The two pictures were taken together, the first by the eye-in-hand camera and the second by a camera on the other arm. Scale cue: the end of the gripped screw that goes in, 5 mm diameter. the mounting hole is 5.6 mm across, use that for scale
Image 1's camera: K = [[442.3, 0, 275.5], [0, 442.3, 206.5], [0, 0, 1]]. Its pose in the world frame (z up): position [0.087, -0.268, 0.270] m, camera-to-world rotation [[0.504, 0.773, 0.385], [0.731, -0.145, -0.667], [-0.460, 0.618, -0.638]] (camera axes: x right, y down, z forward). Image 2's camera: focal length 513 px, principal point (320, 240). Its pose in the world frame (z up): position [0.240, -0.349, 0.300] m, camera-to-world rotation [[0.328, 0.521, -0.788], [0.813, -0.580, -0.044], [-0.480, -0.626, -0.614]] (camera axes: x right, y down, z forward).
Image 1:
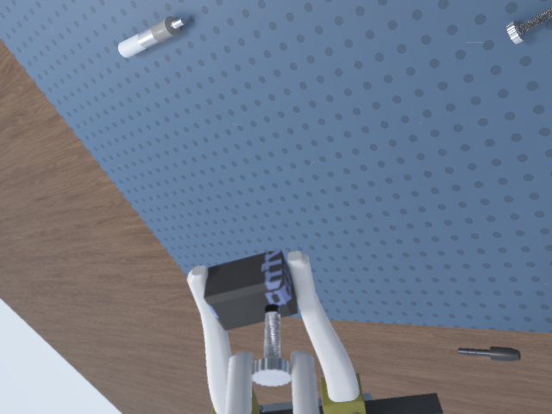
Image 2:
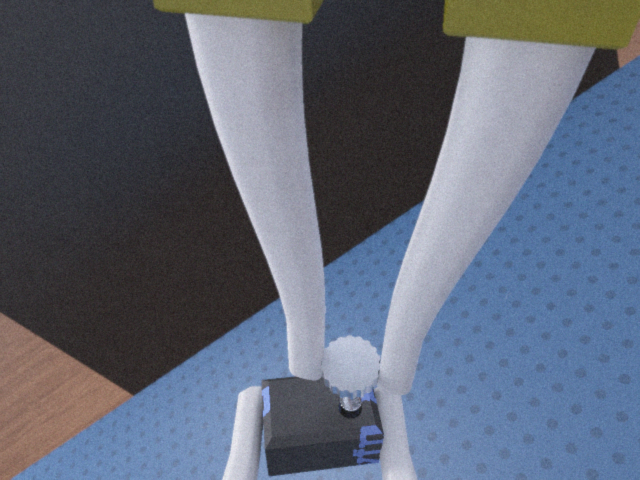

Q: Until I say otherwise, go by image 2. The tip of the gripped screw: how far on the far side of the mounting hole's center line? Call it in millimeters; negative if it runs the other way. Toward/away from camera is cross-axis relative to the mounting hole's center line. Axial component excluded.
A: 0.2
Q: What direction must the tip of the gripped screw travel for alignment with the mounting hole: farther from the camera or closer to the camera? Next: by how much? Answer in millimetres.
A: 0.2 mm closer
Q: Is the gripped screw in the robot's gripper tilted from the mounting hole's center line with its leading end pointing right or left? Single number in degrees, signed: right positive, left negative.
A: 2.2
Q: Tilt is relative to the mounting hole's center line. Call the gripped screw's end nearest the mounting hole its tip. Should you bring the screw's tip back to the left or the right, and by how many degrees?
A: The left, 2.2°
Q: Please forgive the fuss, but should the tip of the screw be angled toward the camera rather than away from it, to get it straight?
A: Yes
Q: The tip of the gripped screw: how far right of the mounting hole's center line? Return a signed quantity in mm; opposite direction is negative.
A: 0.0
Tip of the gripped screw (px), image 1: (272, 315)
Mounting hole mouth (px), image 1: (272, 309)
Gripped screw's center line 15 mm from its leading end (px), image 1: (272, 359)
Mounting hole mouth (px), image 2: (350, 407)
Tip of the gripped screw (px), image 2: (350, 400)
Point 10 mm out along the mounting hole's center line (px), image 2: (352, 384)
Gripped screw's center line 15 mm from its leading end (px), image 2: (350, 374)
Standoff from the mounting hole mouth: 2.6 mm
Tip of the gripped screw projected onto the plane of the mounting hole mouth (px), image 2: (350, 406)
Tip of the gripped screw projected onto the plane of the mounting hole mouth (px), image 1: (272, 308)
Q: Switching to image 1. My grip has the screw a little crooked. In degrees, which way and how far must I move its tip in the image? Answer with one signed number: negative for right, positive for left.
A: 1.6°
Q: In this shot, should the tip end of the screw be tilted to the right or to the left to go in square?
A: It should be tilted to the left.
